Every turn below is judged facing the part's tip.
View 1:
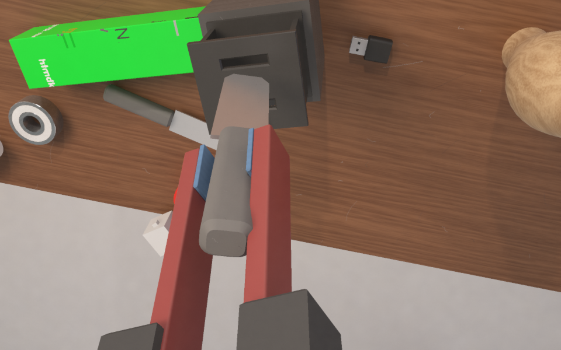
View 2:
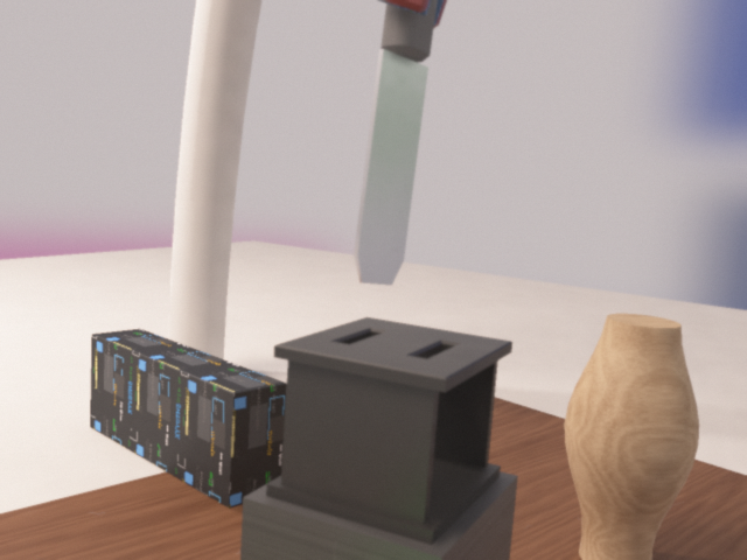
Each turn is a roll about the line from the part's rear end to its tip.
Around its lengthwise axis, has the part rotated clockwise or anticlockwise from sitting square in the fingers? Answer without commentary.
anticlockwise
